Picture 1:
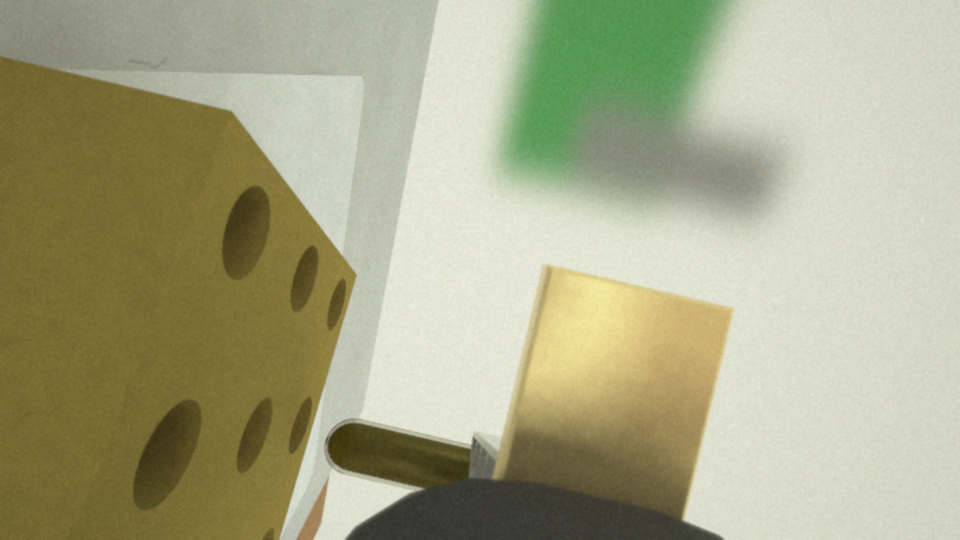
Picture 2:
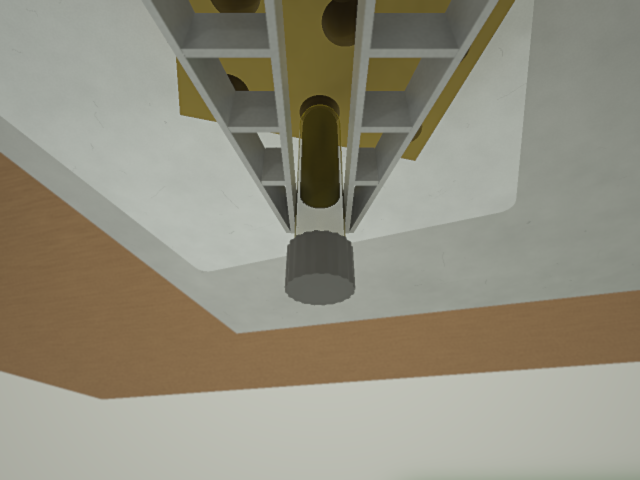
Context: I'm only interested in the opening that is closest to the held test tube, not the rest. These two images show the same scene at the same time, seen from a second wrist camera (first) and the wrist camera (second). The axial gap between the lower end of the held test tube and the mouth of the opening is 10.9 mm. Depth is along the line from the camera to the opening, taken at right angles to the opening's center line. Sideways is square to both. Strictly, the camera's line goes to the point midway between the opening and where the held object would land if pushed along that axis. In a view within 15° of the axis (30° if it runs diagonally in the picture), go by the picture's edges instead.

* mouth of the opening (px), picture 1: (300, 425)
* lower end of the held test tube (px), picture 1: (326, 440)
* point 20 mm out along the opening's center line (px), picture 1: (360, 438)
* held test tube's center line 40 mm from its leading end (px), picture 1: (451, 469)
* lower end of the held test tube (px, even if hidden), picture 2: (319, 113)
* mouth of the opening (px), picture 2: (319, 112)
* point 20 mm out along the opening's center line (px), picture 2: (319, 142)
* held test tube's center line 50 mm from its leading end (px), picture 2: (319, 204)
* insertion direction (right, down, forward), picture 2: [0.00, -0.82, 0.57]
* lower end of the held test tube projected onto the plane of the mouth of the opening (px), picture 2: (319, 97)
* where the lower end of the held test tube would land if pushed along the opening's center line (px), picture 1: (292, 432)
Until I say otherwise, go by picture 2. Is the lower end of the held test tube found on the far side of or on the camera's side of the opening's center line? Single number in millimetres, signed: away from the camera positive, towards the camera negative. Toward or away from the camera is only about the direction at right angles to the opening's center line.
-7.8
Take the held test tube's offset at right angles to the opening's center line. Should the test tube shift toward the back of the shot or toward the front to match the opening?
Toward the back
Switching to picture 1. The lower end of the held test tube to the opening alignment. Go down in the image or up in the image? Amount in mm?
up, 2.7 mm
